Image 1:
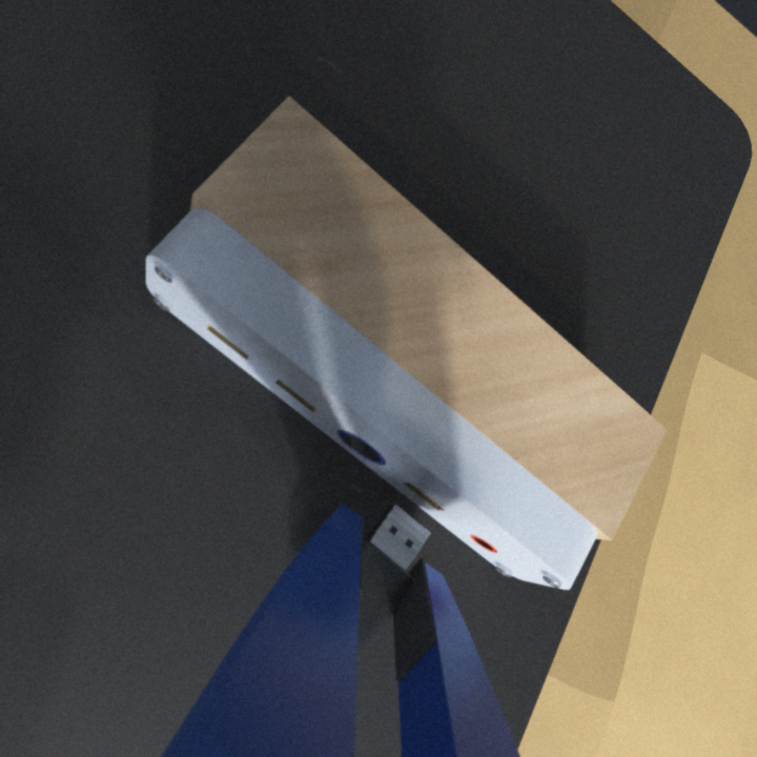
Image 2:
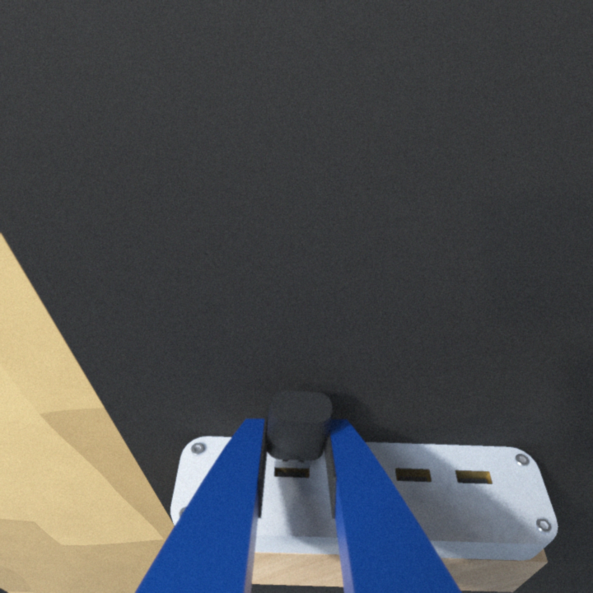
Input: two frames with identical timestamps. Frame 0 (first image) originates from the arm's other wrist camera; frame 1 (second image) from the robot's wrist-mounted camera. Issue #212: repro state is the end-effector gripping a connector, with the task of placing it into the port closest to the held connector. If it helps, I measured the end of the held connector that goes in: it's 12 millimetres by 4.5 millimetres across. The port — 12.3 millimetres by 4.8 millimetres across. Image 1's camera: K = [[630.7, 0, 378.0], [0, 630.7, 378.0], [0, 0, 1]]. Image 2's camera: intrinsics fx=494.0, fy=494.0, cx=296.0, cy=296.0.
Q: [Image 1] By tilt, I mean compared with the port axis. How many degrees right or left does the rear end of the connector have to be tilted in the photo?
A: 2° right.
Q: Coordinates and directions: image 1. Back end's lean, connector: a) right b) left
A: b
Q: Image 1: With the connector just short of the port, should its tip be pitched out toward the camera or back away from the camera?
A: Out toward the camera
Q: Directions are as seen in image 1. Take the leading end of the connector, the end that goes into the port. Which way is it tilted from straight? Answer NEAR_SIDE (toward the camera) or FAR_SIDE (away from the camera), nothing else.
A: FAR_SIDE
